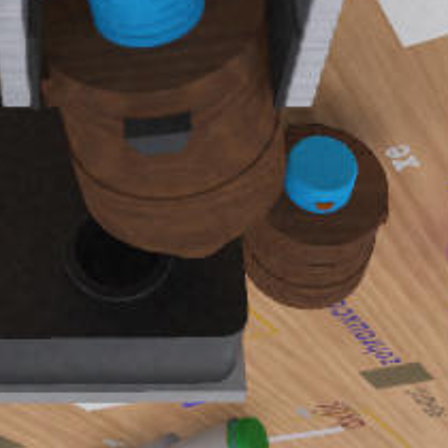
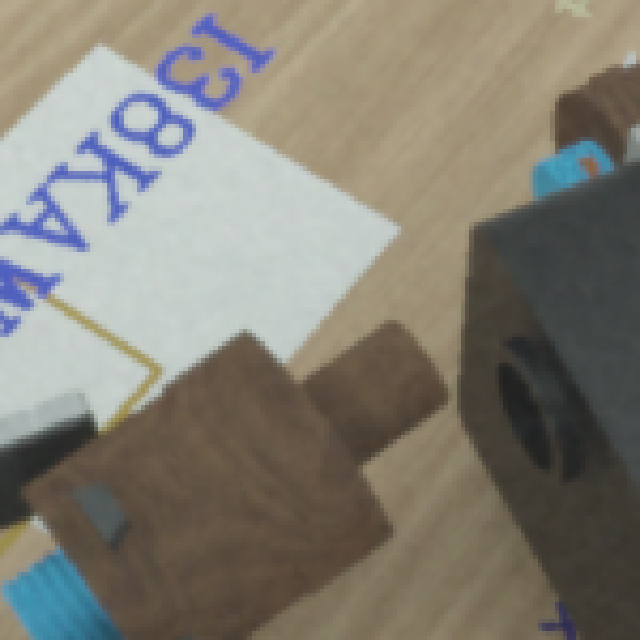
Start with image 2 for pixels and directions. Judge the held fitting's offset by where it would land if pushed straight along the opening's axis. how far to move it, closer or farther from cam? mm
closer, 5.6 mm
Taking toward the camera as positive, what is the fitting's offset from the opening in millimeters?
-5.6 mm
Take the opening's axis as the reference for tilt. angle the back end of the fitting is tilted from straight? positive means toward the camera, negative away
-4°
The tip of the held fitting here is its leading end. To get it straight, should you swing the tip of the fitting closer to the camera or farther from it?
farther
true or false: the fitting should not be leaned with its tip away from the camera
false
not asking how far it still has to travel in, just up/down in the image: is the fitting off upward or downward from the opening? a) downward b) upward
b
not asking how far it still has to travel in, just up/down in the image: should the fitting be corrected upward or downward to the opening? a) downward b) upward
a
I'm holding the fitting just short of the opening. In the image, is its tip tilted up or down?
Up
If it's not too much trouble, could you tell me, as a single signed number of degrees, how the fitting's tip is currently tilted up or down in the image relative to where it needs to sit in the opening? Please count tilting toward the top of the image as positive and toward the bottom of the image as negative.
+13°
